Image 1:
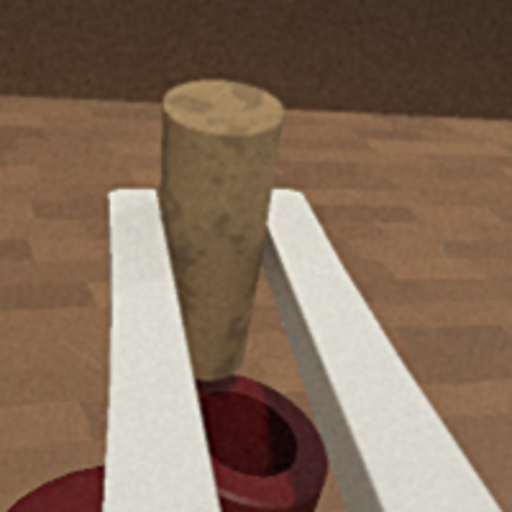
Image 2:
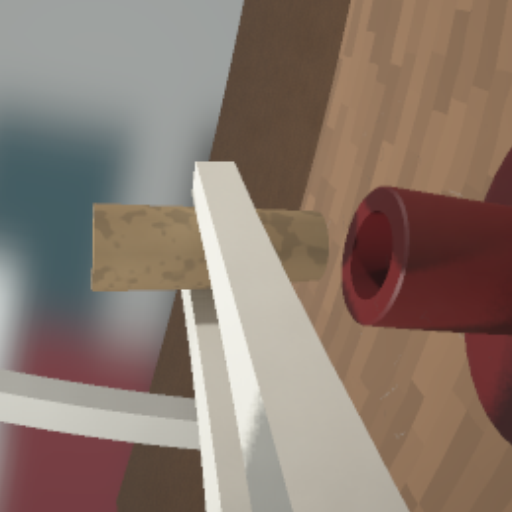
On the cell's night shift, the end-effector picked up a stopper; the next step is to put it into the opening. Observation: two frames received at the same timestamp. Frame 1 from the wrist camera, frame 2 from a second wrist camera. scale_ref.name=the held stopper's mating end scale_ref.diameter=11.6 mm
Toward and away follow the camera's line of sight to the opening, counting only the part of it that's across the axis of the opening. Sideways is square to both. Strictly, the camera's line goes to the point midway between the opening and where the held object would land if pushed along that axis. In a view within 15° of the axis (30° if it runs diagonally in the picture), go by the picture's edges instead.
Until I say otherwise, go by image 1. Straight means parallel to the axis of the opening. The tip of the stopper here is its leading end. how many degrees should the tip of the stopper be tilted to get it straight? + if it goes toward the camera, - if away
+6.2°

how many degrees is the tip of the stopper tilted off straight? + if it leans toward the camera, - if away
-6.2°

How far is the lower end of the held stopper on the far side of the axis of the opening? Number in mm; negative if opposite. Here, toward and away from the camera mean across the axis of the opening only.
5.4

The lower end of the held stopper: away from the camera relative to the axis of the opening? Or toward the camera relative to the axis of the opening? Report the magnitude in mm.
Away, 5.4 mm

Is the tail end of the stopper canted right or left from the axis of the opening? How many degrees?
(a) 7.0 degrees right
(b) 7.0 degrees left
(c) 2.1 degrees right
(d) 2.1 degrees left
b

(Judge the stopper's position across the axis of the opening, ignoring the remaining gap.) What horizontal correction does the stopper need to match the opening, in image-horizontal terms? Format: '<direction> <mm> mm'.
right 7.0 mm
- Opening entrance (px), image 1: (243, 431)
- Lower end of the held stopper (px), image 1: (201, 347)
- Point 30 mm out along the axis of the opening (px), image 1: (312, 200)
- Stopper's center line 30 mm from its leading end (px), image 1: (221, 125)
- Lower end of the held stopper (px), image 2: (316, 245)
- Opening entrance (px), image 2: (370, 255)
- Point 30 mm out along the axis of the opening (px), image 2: (154, 222)
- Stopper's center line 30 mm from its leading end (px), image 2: (109, 247)
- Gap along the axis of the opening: 4.5 mm
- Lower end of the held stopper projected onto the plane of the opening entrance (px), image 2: (344, 249)
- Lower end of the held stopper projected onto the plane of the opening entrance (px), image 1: (193, 377)

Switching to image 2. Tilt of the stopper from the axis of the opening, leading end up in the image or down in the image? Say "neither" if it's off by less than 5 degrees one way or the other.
Up

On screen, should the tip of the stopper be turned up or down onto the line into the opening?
down
